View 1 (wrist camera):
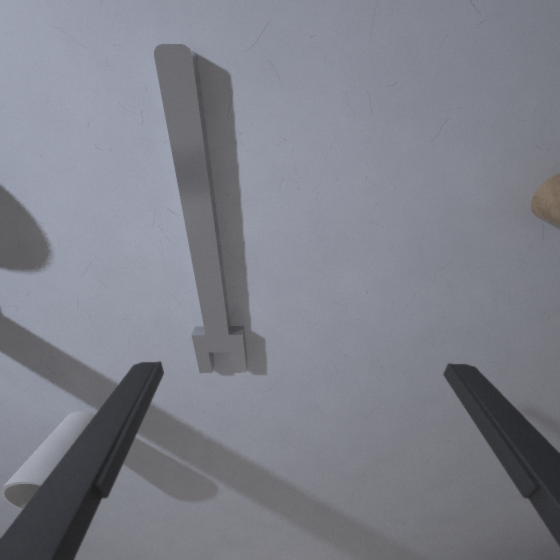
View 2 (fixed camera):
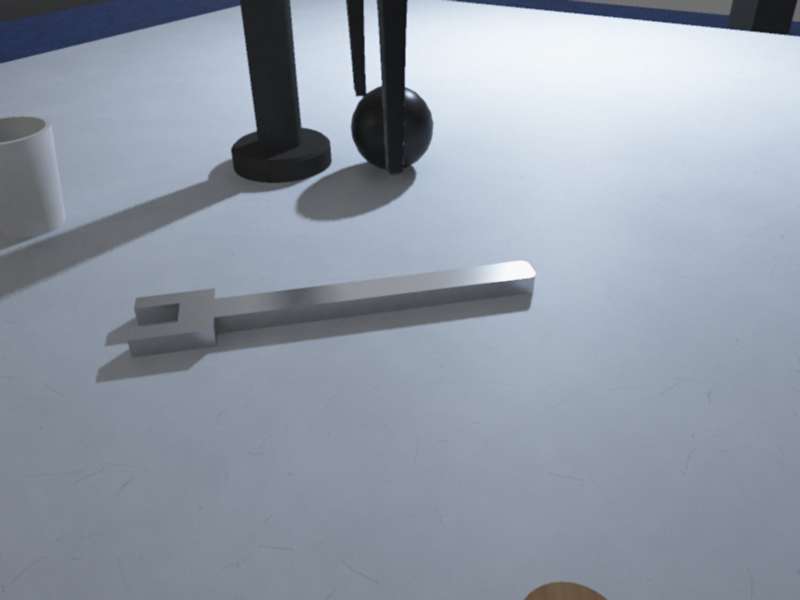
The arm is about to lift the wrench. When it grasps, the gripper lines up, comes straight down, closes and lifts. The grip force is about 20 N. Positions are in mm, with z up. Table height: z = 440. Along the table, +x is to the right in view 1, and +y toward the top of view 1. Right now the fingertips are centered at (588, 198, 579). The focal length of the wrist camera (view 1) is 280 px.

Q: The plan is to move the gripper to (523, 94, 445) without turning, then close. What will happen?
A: It swings in the fingers, since they grip too far from its center of mass.
